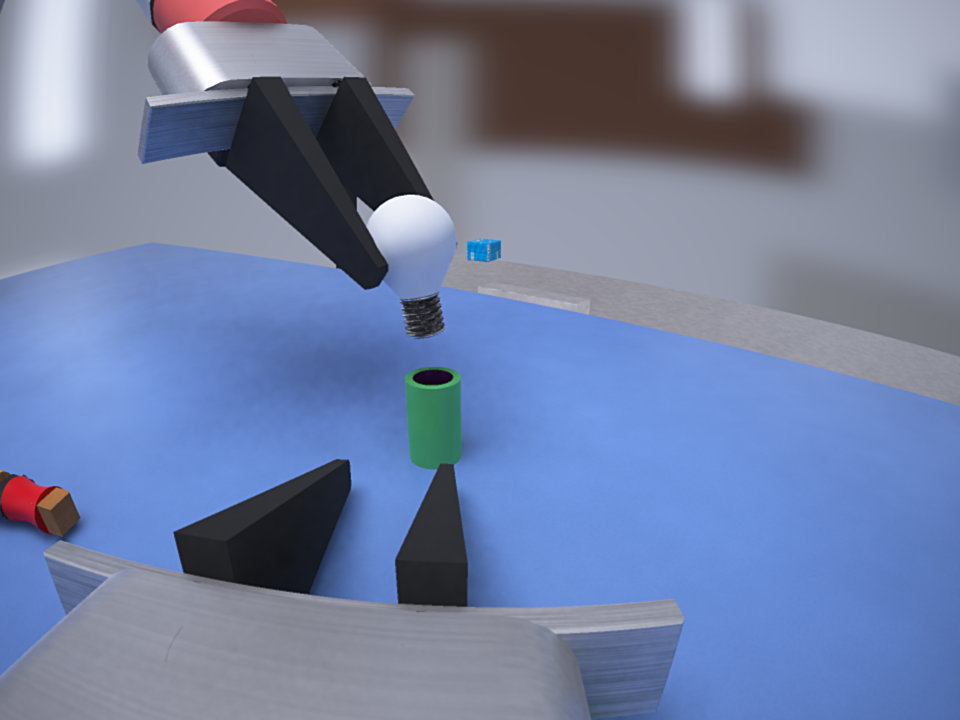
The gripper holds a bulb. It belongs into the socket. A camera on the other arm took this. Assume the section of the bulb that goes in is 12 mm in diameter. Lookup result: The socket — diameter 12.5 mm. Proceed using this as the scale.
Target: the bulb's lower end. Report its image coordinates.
[425, 332]
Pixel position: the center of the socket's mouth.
[432, 377]
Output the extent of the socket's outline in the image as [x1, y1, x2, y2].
[412, 369, 453, 385]
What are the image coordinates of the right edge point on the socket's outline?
[453, 376]
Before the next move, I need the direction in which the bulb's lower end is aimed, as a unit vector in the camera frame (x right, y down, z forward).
[0.14, 0.93, 0.34]
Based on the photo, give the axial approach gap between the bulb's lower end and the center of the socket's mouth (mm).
14.2 mm
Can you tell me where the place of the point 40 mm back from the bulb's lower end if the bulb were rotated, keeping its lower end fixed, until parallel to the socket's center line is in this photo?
[423, 195]
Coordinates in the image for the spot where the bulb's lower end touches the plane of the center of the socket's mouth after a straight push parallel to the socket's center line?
[427, 376]
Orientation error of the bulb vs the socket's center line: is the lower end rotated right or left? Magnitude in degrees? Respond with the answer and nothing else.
right, 8°
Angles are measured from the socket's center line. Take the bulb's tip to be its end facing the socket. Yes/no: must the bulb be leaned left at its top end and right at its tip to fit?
no
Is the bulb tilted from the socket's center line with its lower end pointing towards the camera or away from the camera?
towards
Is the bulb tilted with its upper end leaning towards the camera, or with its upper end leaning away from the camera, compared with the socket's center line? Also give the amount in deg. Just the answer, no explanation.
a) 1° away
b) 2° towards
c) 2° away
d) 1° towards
c
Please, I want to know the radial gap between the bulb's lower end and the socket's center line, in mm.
1.8 mm
